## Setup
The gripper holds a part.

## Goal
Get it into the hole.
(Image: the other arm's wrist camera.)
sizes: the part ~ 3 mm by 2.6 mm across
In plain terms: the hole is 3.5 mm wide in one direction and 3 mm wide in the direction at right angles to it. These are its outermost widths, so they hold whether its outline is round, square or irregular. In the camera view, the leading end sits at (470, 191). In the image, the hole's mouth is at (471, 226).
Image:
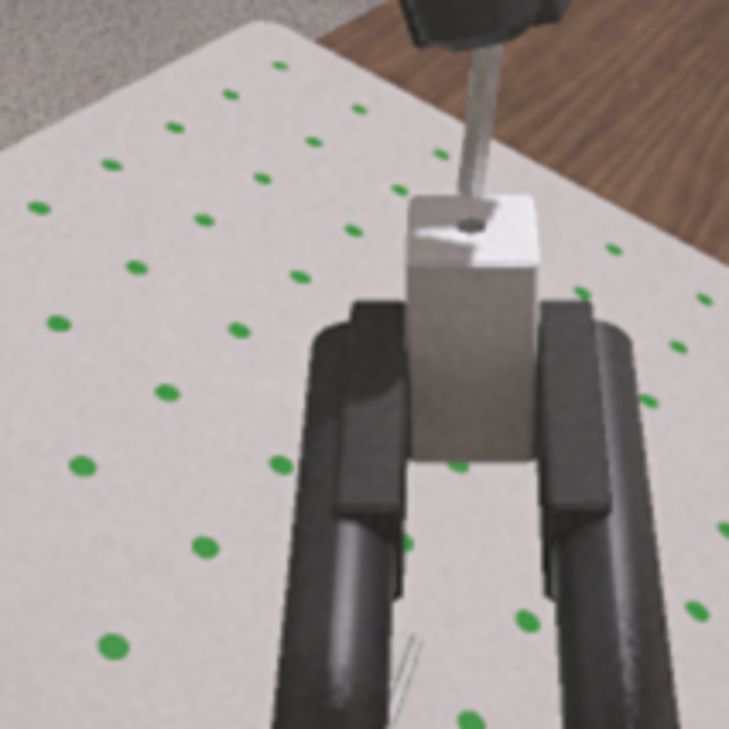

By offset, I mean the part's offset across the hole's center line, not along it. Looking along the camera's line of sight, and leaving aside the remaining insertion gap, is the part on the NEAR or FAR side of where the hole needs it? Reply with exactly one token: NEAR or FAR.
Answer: FAR
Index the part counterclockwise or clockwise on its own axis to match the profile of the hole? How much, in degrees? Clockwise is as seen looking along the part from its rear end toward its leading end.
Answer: Hard to tell from this view: somewhere between 47° clockwise and 4° counterclockwise. A closer look or another angle would help.
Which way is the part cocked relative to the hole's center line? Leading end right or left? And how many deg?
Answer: Left, 6°
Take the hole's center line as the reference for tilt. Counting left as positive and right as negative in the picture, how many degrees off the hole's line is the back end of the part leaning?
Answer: -6°
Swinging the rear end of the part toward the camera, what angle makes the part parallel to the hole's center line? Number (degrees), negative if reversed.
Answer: -1
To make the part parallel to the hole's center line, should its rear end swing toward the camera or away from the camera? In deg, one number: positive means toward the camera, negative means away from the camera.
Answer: -1
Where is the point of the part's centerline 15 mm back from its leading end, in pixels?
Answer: (487, 58)
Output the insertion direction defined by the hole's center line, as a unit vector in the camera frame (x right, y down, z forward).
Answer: [0.00, 0.93, 0.36]
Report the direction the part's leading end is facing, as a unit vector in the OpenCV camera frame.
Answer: [-0.11, 0.92, 0.37]
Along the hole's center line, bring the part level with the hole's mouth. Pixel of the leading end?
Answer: (470, 209)
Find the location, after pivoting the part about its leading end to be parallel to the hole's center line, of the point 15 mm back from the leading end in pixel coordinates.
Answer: (469, 57)
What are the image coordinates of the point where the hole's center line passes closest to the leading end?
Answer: (471, 208)
